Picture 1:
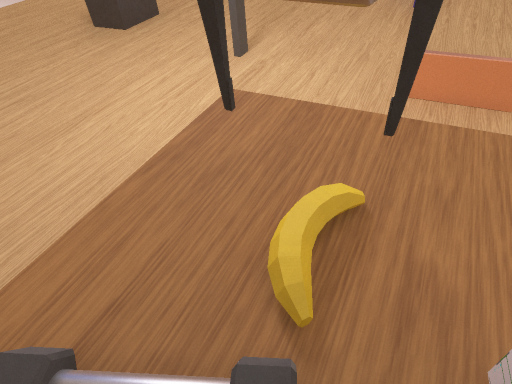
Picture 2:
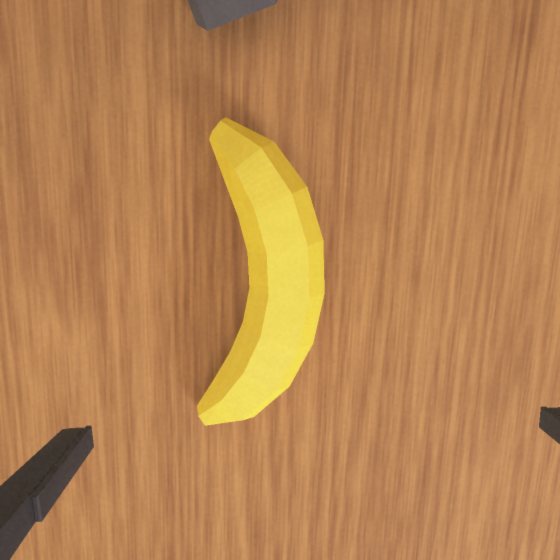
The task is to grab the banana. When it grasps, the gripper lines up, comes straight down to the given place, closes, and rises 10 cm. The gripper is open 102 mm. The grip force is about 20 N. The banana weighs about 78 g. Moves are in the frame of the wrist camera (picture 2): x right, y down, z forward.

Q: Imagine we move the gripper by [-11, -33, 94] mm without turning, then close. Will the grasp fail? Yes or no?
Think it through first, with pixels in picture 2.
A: Open fingertips: [161, 284] and [386, 277]
Their height above the table: 9 mm
Way in: clear.
The fingers overlap it by 20 mm from their tips.
Width at the pads: 32 mm
Once gripped, the pads press on it head-on.
Weight: about 78 g
Center of mass: [268, 288], 5 mm horizontally from the middle of where it's gripped
The pads can hold that.
Answer: No

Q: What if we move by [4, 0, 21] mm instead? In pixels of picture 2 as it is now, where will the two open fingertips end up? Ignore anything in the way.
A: [140, 407] and [505, 392]

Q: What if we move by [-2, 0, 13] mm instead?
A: [108, 416] and [499, 399]

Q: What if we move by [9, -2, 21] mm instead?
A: [161, 399] and [526, 384]
